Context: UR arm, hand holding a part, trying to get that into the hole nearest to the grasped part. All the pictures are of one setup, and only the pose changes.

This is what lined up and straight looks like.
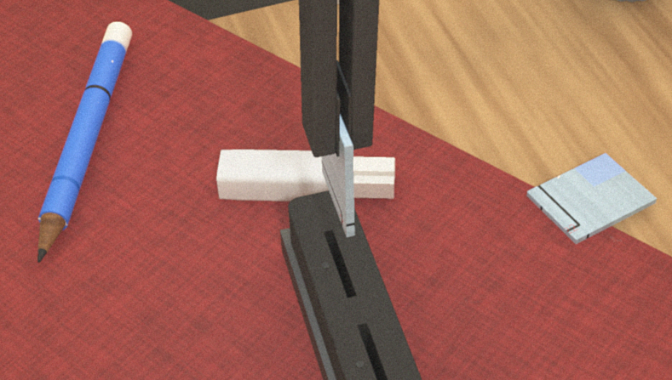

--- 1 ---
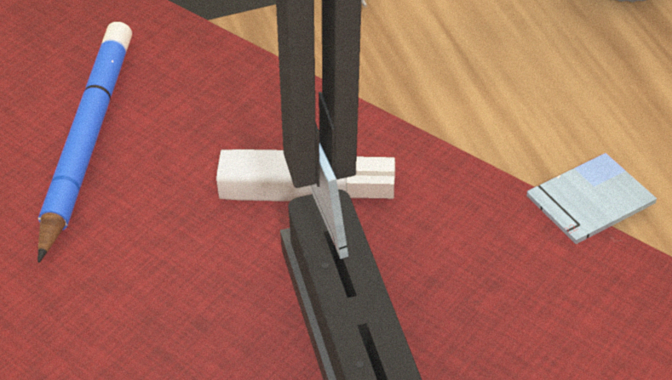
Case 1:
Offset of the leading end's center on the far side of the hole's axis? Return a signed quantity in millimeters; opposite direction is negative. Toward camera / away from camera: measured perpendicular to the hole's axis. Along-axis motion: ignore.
-1
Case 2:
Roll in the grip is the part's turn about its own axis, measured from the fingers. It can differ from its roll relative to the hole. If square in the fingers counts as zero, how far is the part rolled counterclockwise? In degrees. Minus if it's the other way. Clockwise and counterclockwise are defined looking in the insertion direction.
4
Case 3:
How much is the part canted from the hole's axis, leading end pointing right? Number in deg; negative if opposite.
4

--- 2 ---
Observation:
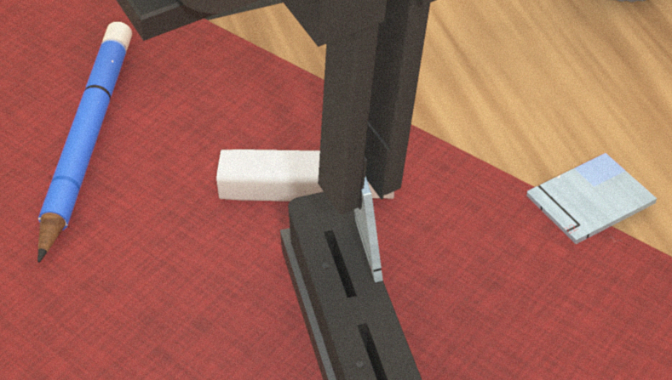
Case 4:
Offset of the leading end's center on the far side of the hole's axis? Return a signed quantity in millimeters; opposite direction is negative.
2
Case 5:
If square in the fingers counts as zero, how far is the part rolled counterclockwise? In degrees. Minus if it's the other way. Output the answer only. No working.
-19
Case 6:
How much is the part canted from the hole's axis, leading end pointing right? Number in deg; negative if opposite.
5

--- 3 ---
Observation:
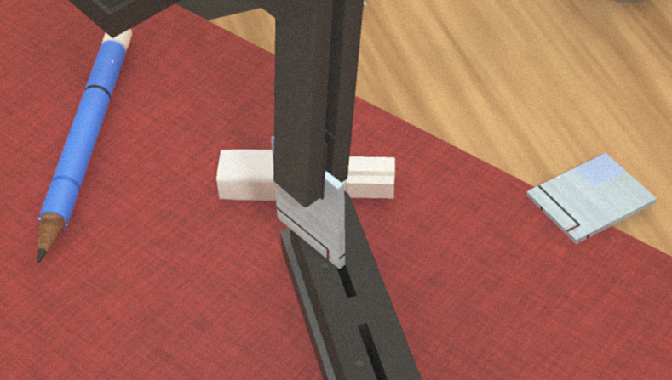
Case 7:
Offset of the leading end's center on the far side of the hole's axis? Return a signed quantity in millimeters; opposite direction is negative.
-2
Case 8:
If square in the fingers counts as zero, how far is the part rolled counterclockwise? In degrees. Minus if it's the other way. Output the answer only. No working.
0
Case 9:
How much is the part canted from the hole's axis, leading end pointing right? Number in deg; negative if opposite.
0

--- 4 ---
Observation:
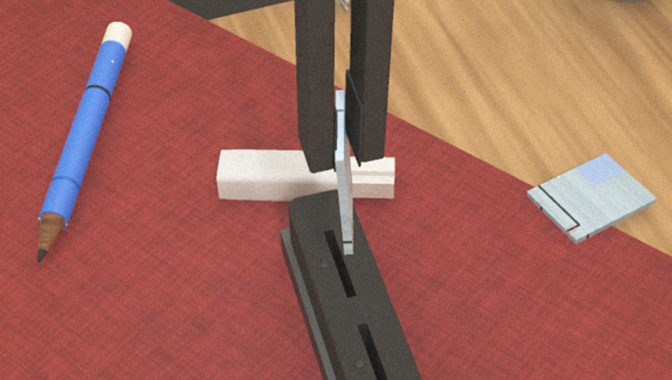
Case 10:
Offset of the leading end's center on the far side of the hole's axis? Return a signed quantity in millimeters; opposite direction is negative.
-10
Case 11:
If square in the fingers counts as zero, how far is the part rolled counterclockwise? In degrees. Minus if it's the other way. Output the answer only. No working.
-16
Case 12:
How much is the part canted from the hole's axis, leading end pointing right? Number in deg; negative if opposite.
3

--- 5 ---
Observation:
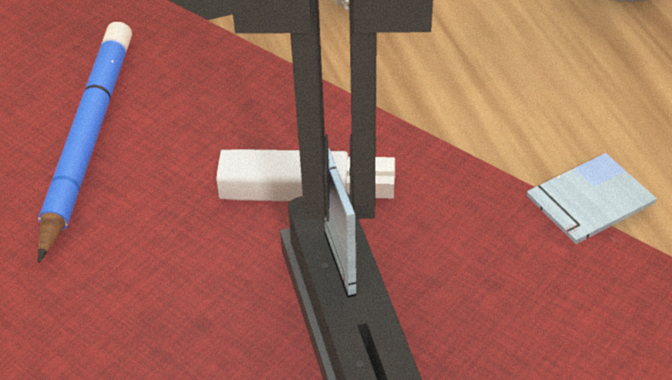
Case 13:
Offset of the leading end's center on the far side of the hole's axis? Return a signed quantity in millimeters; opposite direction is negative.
0
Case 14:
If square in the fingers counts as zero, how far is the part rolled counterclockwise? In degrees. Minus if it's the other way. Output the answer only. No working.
17
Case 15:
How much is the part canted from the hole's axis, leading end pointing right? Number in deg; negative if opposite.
0

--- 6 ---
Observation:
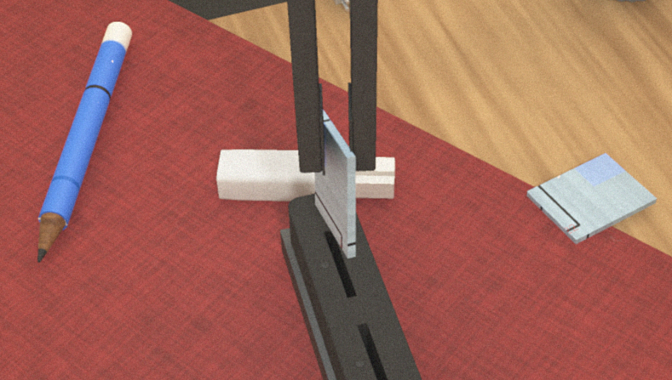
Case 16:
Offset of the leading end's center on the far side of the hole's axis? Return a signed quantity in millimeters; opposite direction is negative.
-2
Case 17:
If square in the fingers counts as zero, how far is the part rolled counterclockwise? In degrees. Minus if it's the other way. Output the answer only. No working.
20
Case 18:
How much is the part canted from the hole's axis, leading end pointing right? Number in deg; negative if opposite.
-1

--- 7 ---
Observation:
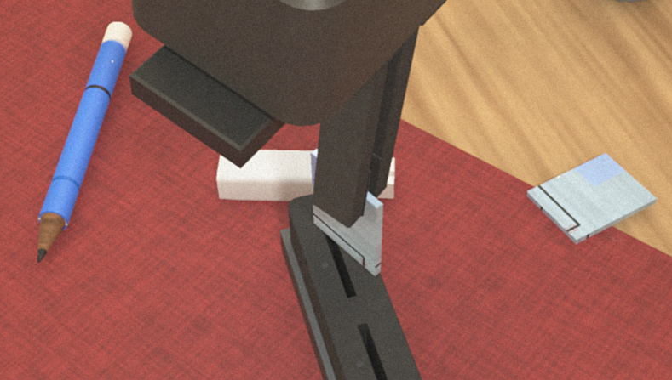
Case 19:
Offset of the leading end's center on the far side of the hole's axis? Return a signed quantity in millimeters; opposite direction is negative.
2
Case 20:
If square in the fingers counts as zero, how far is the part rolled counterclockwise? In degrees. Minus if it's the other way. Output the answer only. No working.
-10
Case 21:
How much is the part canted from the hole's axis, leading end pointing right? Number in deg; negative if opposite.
0
